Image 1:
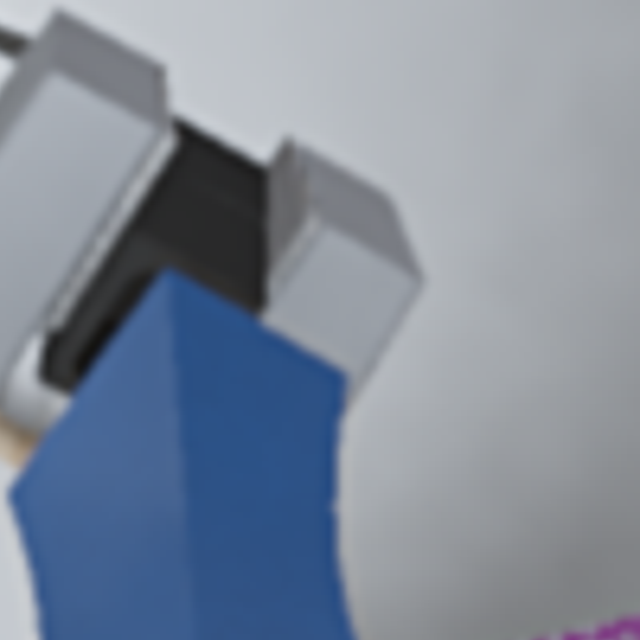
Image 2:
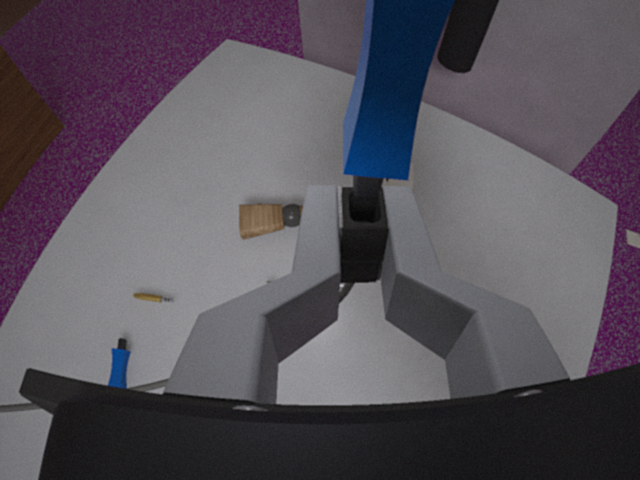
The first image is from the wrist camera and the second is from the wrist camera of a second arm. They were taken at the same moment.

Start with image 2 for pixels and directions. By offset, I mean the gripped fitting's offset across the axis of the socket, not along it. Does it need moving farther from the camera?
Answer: No.
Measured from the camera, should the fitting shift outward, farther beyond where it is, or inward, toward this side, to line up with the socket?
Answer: Inward
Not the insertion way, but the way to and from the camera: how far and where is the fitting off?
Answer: 2 mm too far from the camera
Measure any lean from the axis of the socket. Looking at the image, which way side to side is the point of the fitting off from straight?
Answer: Left
